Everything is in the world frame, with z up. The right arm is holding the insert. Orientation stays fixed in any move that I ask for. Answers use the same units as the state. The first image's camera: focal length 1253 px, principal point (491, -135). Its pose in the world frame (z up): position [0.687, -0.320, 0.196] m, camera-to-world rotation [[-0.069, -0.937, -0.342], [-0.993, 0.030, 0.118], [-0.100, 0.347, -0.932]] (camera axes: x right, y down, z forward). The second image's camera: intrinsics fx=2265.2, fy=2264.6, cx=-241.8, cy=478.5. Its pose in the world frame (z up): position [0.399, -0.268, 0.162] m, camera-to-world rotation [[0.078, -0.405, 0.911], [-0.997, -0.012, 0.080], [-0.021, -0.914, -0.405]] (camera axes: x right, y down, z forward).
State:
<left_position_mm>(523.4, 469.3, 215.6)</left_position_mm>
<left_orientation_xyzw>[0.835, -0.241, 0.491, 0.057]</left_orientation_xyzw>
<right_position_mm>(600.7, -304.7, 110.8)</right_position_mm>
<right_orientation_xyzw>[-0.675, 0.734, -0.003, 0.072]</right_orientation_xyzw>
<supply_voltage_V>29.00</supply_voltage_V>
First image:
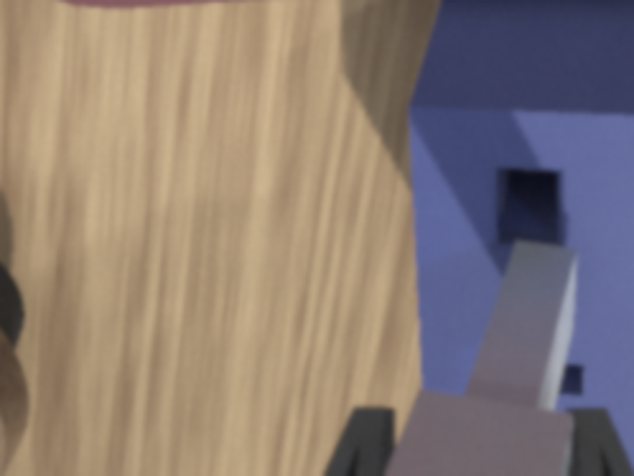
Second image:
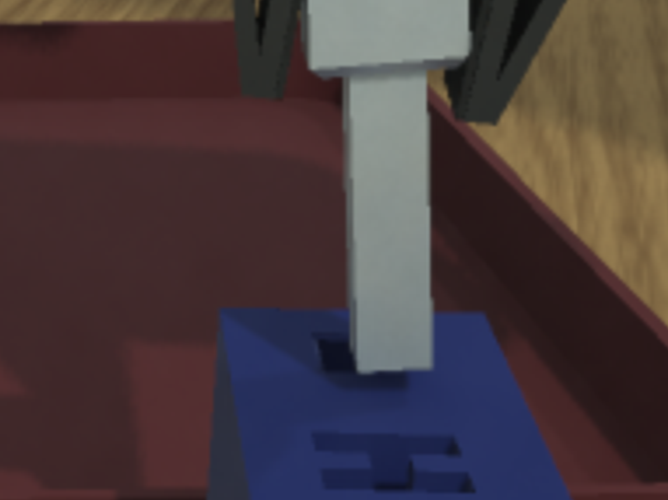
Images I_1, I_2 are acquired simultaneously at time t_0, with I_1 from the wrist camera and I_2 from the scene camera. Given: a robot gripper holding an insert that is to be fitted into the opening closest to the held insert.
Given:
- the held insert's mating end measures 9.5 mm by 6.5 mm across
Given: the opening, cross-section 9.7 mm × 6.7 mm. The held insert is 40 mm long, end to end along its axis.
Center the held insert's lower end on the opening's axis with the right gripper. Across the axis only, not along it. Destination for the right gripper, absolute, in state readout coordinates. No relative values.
(608.3, -303.1, 110.8)

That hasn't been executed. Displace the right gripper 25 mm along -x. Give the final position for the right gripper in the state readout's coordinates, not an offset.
(575.7, -304.7, 110.8)
